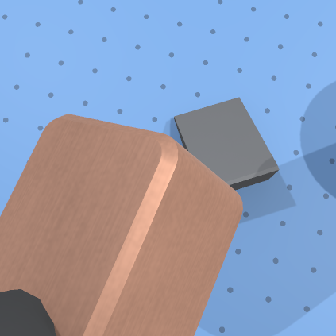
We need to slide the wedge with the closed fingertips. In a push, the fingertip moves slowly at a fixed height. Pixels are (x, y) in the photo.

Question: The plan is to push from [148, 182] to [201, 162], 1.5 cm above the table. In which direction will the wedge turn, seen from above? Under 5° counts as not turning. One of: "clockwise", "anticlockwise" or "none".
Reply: none
